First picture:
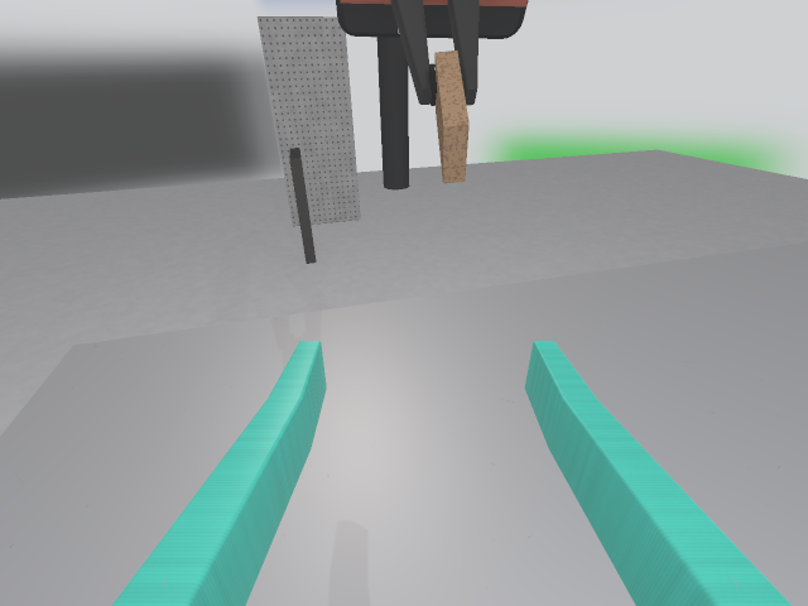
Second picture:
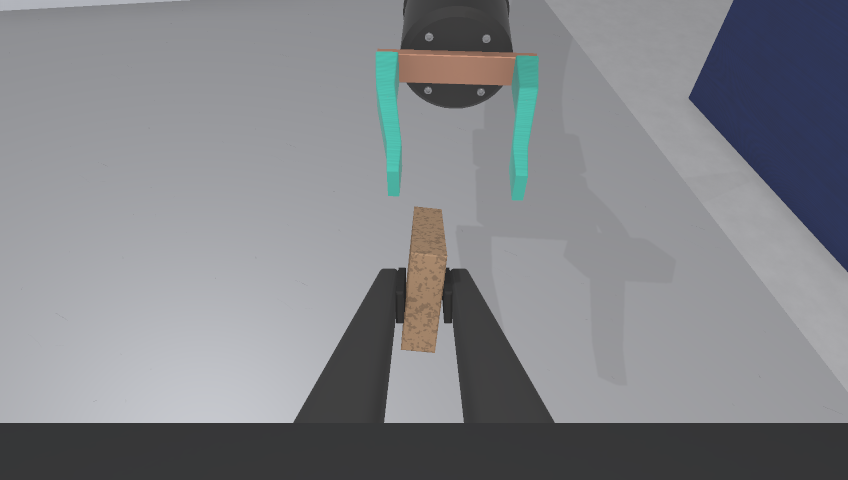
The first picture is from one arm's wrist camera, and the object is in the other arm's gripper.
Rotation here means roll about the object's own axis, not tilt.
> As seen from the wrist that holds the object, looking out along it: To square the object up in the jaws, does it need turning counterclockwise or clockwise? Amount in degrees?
6° counterclockwise
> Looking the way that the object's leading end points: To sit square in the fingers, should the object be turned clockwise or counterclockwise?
counterclockwise
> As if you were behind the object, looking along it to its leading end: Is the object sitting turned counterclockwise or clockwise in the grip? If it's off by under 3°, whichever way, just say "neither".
clockwise
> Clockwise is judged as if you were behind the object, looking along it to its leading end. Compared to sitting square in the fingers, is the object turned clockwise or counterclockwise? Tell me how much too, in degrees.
6° clockwise
